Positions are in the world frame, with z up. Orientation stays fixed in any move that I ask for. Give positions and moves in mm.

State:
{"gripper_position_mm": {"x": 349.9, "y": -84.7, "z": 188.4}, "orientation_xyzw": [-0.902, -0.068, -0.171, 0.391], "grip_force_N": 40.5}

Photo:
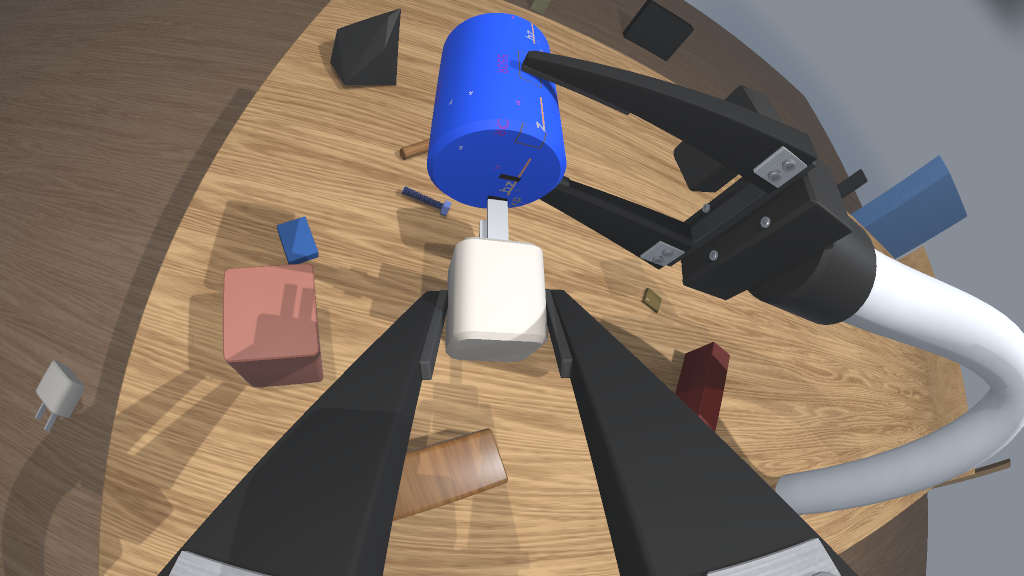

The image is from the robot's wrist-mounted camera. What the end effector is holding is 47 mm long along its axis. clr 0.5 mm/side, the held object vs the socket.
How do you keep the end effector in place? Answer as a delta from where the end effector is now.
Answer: {"x": 0.0, "y": 0.0, "z": 0.0}
